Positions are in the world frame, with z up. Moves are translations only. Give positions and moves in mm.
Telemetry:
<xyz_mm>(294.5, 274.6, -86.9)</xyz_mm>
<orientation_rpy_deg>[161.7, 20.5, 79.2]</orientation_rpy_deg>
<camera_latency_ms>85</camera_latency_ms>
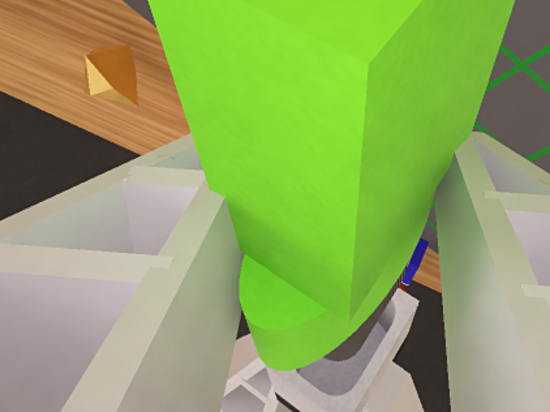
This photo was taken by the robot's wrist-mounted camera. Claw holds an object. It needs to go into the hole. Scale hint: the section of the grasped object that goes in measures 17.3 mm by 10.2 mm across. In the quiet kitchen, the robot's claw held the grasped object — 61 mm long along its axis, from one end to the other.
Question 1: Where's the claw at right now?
(294.5, 274.6, -86.9)
